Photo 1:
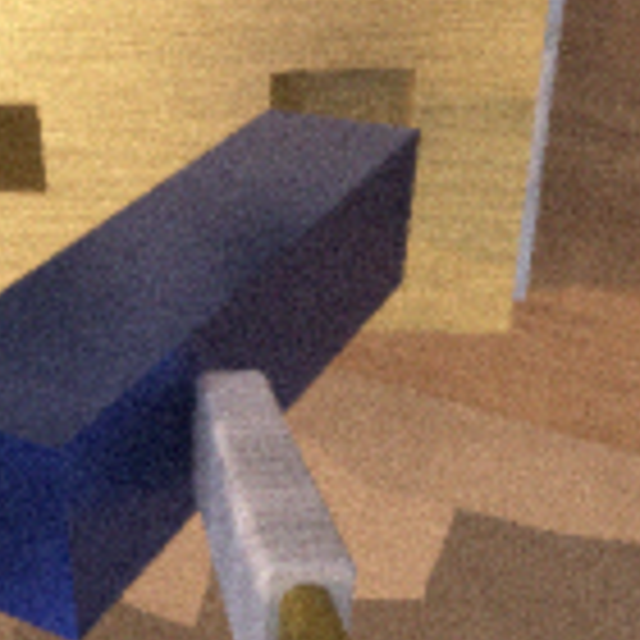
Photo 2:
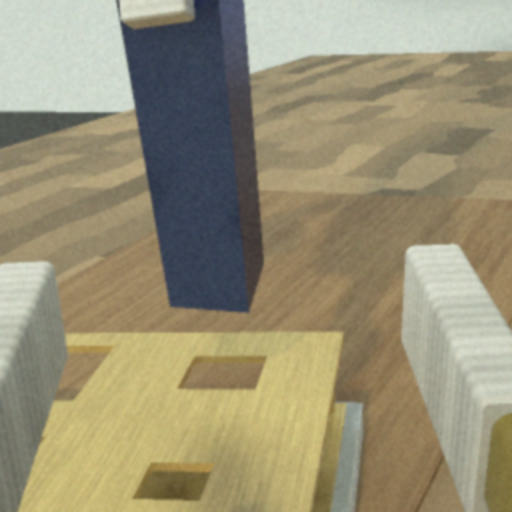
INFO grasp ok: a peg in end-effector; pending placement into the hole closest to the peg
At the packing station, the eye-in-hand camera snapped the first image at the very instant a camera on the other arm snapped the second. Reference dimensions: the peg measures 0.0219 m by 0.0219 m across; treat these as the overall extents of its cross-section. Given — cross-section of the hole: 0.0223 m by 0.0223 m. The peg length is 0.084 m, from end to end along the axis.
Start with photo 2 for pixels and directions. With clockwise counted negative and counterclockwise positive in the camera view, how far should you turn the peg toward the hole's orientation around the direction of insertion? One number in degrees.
+3°
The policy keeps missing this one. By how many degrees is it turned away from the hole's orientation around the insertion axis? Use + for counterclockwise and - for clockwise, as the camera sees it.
-3°
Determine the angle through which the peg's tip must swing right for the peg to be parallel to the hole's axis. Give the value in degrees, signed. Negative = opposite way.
-1
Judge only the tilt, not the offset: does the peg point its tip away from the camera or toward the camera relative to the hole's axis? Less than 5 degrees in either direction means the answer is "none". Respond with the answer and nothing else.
Away
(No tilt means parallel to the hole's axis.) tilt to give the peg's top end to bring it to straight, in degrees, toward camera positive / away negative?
-19°
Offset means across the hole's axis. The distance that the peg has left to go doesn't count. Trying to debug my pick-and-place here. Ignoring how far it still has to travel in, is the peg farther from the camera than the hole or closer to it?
Farther
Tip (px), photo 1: [336, 196]
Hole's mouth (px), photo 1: [339, 143]
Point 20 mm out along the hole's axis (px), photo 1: [329, 180]
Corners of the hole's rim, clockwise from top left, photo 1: [269, 72], [416, 67], [406, 211], [269, 211]
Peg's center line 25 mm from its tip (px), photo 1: [257, 266]
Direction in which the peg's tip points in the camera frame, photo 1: [0.54, -0.53, 0.65]
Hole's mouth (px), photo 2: [223, 371]
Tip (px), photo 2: [218, 284]
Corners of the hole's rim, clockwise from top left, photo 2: [194, 355], [267, 355], [255, 389], [176, 389]
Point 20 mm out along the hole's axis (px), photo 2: [217, 307]
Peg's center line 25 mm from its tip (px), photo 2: [208, 208]
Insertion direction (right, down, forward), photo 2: [0.07, 0.91, 0.41]
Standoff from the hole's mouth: 26.1 mm
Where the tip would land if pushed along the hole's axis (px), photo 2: [226, 369]
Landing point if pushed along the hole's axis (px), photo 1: [348, 146]
